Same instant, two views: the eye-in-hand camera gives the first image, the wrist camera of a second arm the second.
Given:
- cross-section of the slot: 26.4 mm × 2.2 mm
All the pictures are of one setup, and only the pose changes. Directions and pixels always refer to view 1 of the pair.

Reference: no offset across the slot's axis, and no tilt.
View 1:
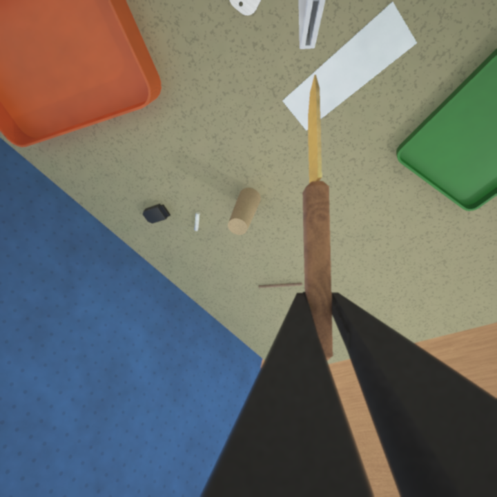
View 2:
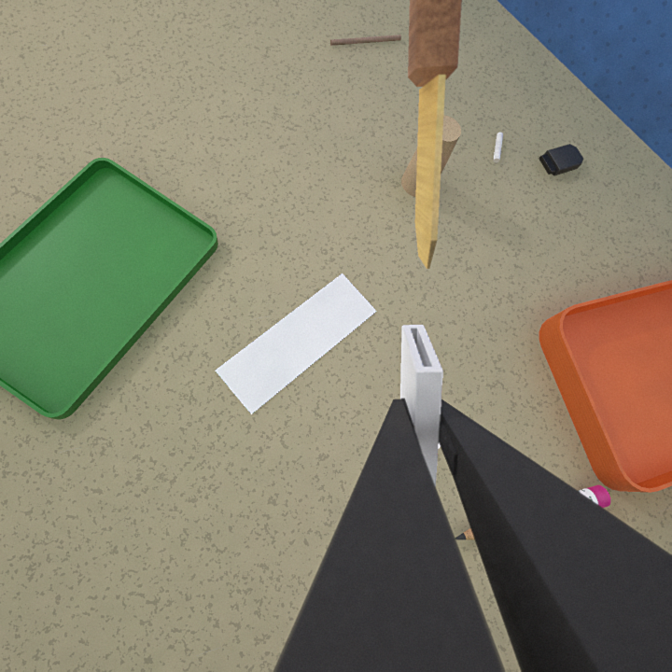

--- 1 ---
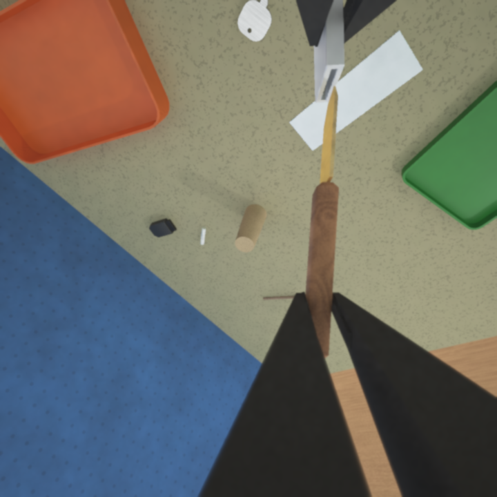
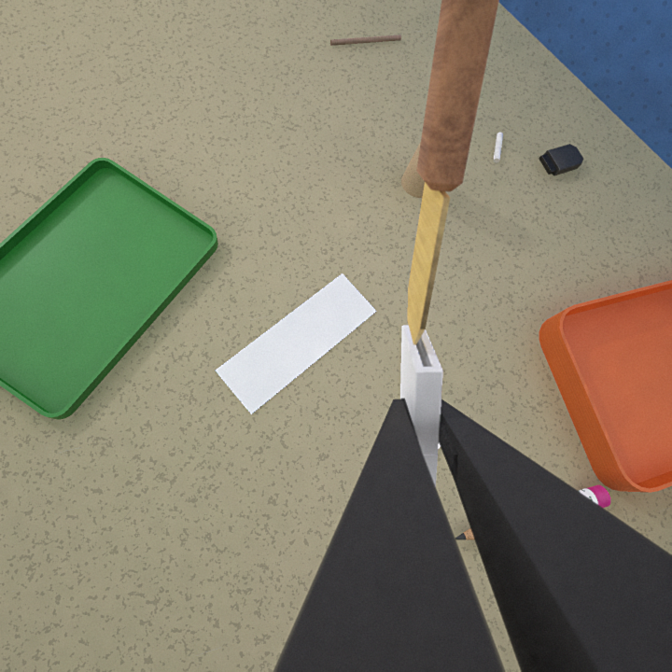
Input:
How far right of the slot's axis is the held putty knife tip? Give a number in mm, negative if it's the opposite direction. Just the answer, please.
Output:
1.2
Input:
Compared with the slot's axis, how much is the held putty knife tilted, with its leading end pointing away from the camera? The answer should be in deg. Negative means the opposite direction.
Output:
8
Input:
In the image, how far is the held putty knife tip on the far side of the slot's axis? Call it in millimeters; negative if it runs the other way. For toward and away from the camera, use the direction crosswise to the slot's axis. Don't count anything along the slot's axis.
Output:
4.1
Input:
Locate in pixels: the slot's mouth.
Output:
(328,86)

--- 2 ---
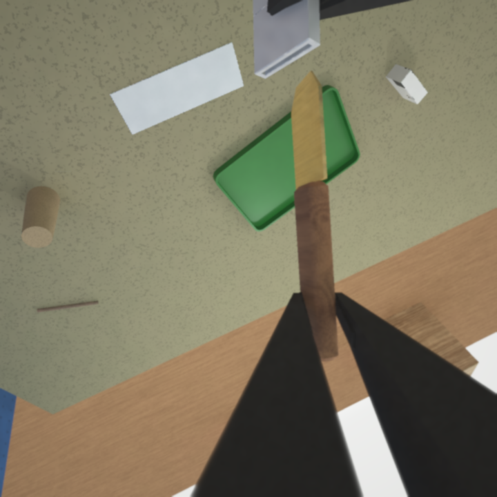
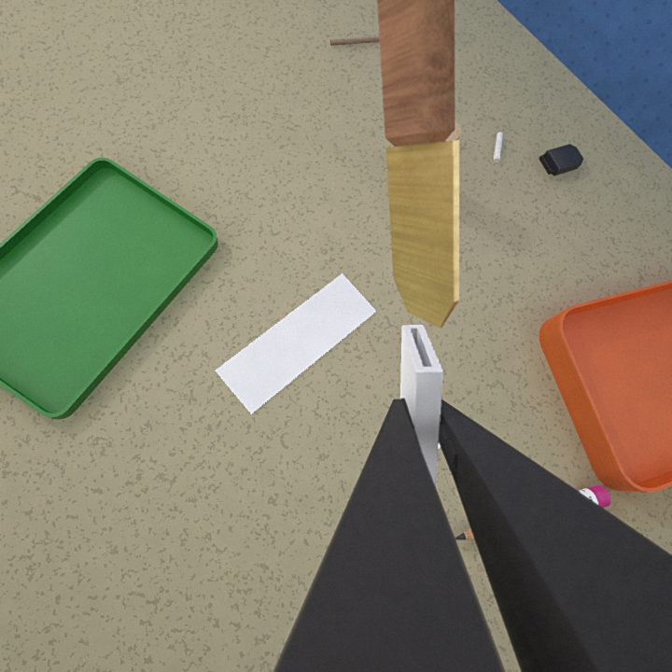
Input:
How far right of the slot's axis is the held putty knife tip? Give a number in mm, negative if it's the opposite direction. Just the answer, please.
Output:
7.2
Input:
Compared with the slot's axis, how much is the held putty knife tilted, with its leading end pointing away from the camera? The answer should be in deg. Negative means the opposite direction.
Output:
-3
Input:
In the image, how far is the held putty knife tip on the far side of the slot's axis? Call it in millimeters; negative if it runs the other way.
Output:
-5.4
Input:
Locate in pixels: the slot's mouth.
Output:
(284,61)

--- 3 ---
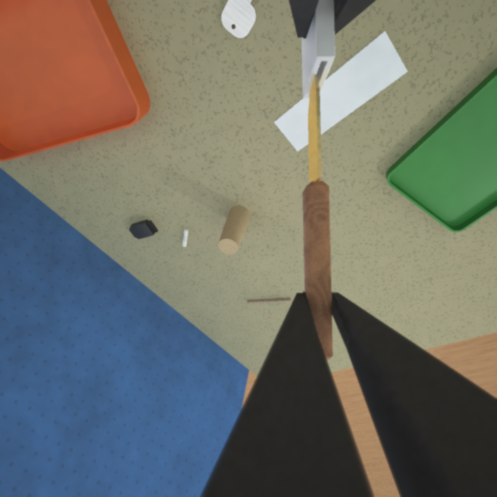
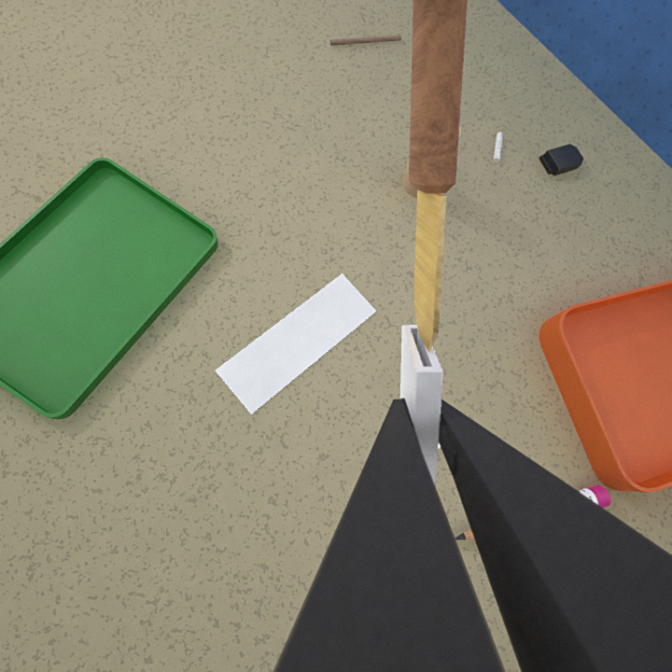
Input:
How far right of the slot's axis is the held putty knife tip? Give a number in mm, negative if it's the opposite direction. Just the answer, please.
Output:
-1.7
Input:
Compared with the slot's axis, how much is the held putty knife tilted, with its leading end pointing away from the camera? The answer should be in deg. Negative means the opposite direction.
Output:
0
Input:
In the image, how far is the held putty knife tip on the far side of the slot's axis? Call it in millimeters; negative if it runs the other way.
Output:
1.8
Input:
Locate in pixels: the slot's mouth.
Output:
(317,80)

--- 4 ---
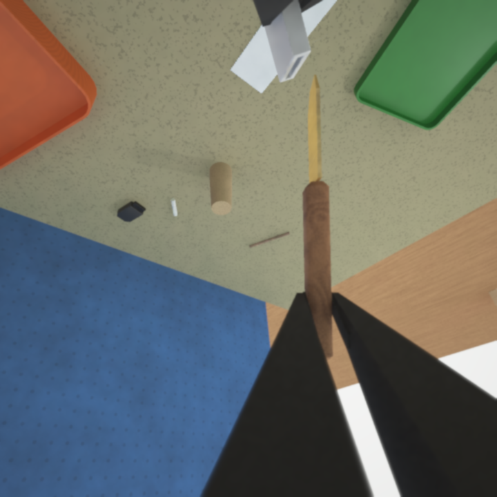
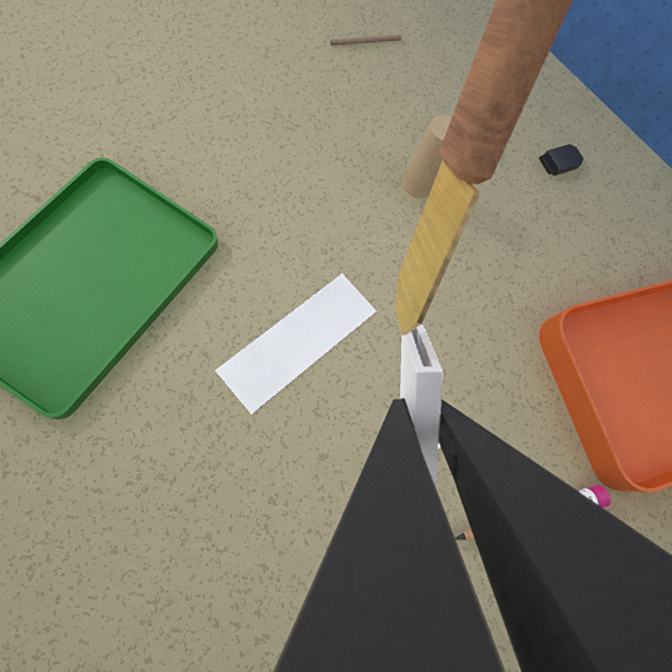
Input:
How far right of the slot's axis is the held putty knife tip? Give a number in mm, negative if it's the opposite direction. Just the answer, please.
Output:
5.6
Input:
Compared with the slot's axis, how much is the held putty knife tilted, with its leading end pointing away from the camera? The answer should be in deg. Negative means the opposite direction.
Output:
17
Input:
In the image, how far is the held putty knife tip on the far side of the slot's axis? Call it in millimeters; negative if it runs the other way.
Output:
1.8
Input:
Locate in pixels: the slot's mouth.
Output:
(293,68)
